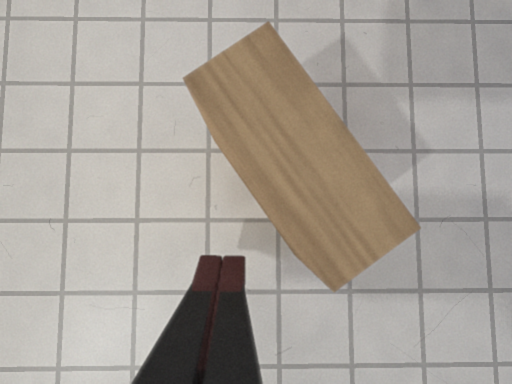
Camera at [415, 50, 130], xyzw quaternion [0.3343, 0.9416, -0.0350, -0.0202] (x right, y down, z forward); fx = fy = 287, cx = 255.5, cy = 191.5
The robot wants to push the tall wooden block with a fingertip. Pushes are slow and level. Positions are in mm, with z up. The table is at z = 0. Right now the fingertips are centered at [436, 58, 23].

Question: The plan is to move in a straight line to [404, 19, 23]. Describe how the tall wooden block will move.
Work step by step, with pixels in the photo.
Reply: The push goes from [223, 268] to [222, 132].
In the photo, it goes mostly up.
The center of mass is at [285, 171]. Projected to the push's height, it's at [282, 174].
The push's line passes left of the center of mass.
Pushing up, left of the center of mass, turns it clockwise.
Answer: It slides, and turns clockwise by about 15° (seen from above).

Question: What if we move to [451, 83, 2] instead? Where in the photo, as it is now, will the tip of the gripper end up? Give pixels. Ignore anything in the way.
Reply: [235, 328]

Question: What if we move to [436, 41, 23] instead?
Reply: [194, 232]

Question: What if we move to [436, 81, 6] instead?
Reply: [261, 303]
